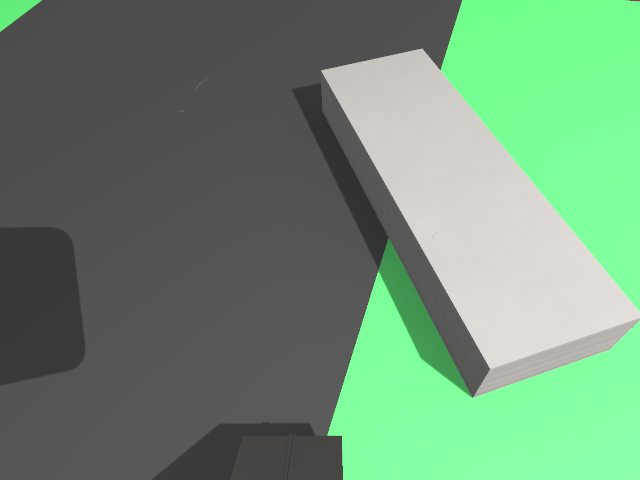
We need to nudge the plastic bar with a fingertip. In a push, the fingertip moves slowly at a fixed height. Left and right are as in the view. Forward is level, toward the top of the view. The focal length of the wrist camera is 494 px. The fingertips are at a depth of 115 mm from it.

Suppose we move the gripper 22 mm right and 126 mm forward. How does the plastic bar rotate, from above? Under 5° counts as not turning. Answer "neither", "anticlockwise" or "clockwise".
clockwise
